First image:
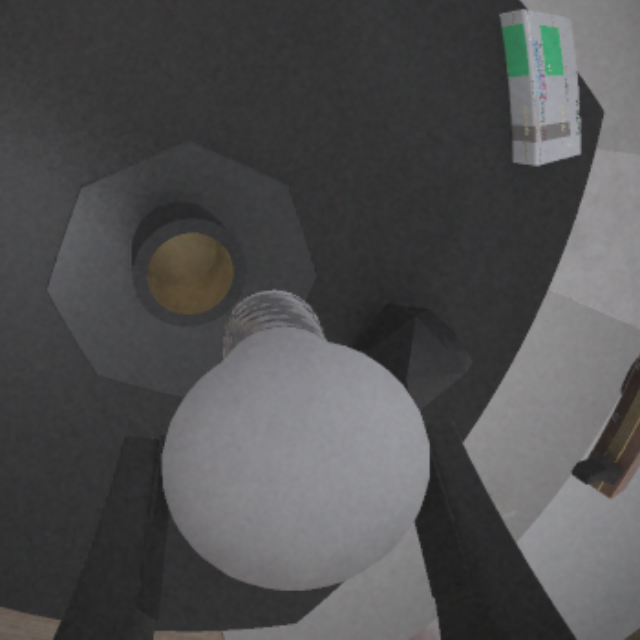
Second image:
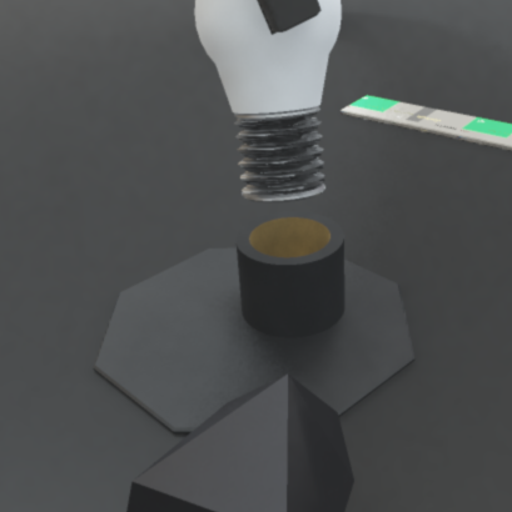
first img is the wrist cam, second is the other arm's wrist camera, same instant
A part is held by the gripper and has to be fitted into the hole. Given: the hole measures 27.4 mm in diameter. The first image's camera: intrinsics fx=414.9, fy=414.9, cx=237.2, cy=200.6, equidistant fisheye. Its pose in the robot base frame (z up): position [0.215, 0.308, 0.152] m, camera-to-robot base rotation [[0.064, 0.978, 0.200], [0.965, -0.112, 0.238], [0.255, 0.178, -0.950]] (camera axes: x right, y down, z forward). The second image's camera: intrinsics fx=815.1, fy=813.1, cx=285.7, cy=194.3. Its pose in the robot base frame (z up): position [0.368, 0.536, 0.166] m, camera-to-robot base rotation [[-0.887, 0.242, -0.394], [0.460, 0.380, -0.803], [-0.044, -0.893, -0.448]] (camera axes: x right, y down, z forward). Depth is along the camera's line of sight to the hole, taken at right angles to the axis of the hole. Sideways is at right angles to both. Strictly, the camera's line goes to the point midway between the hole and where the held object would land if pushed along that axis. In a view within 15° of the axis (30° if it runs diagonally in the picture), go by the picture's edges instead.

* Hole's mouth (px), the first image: (190, 275)
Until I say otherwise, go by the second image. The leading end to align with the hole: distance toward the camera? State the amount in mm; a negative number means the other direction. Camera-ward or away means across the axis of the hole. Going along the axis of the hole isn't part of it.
-19.7
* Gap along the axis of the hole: 26.1 mm
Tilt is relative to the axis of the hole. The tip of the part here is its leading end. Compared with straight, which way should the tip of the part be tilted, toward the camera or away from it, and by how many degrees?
Away from the camera, 15°
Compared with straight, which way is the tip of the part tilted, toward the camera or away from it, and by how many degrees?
Toward the camera, 15°
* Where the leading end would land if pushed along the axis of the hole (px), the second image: (287, 267)
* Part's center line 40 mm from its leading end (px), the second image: (272, 59)
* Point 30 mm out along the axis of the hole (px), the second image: (285, 155)
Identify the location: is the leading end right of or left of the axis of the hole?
Left
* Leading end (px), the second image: (284, 193)
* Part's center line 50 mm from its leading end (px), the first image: (293, 451)
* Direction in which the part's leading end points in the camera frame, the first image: [0.00, -0.12, 0.99]
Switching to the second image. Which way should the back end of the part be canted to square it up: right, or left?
It should be canted right.
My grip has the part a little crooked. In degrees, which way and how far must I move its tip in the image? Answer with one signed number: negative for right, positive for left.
2°
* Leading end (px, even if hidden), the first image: (271, 331)
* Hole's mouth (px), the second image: (289, 236)
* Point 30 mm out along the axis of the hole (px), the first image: (209, 316)
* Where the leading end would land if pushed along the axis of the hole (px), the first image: (245, 294)
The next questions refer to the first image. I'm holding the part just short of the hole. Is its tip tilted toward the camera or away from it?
Away from the camera.
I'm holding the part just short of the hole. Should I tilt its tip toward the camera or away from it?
Toward the camera.
